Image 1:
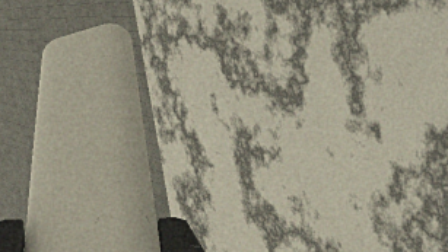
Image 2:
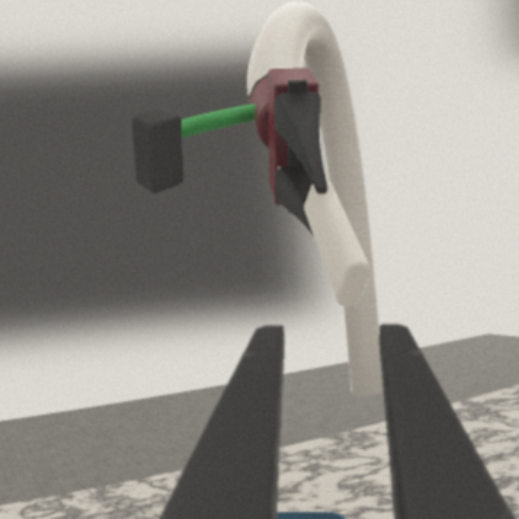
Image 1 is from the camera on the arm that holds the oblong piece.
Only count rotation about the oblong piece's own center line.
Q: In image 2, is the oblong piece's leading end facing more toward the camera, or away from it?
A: Toward
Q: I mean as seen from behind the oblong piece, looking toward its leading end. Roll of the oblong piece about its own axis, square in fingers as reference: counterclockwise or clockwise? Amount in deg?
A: Counterclockwise, 18 deg
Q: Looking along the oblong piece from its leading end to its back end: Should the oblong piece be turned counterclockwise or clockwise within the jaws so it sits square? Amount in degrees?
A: Counterclockwise, 18 deg
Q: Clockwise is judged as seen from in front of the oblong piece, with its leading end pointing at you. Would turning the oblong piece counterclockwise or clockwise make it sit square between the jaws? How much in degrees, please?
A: Counterclockwise, 18 deg
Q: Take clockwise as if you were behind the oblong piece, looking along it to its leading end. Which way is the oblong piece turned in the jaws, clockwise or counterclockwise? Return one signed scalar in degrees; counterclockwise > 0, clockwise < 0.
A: 18
